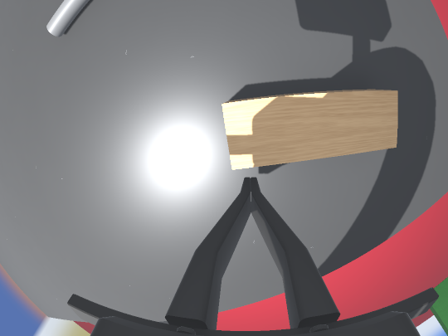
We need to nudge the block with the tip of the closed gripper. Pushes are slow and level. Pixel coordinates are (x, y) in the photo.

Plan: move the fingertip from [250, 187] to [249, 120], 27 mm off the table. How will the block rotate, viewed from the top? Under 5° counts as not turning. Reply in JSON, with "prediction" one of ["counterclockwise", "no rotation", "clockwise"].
{"prediction": "clockwise"}

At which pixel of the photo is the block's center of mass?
[315, 122]

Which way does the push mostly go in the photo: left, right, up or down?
up
